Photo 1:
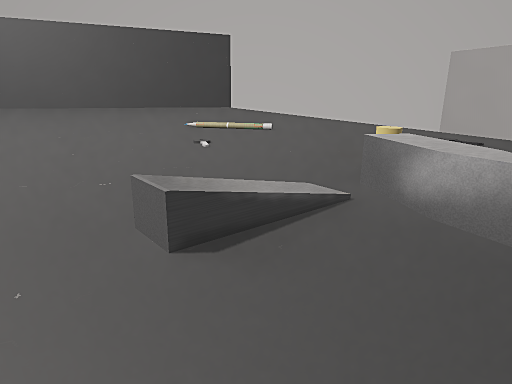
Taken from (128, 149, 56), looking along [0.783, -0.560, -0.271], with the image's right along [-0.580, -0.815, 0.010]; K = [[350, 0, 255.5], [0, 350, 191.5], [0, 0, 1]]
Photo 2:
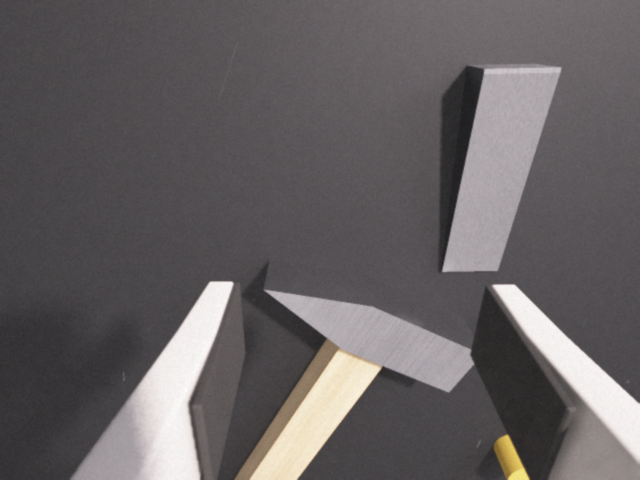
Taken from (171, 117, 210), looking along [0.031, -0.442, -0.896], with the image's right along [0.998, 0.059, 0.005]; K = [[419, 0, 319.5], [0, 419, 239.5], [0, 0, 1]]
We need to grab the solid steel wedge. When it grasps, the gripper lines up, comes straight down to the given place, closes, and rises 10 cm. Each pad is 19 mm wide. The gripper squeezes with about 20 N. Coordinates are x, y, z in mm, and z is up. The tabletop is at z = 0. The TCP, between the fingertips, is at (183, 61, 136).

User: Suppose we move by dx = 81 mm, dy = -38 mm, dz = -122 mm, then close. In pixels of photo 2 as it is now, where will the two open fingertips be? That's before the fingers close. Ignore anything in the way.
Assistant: (436, 241) and (533, 242)

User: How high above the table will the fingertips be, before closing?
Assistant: 14 mm

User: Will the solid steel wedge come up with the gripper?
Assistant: No
